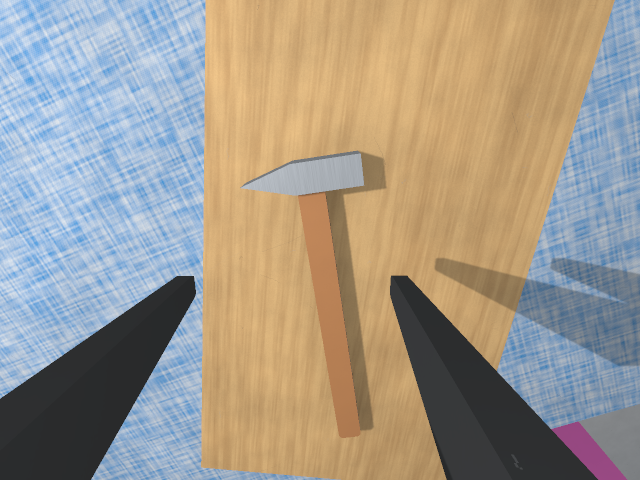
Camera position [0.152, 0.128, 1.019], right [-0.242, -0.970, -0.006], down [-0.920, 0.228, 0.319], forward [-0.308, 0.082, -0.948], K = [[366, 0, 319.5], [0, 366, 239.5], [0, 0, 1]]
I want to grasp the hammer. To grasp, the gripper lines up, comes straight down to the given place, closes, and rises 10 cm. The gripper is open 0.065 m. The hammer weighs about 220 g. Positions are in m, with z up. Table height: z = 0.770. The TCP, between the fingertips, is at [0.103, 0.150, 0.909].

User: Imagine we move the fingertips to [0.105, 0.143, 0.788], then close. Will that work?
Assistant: No

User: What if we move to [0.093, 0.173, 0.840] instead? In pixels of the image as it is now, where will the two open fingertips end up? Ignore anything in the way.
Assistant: [204, 254] and [328, 254]

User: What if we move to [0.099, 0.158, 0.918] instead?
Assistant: [166, 313] and [373, 313]

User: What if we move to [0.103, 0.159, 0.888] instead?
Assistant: [191, 267] and [358, 266]

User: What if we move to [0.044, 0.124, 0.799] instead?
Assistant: [317, 282] and [415, 282]

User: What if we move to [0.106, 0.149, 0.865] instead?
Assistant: [226, 236] and [373, 235]

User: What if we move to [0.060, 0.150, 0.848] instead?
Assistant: [261, 306] and [384, 306]

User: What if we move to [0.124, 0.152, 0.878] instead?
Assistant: [197, 206] and [361, 205]

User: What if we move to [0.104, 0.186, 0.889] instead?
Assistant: [125, 279] and [291, 279]
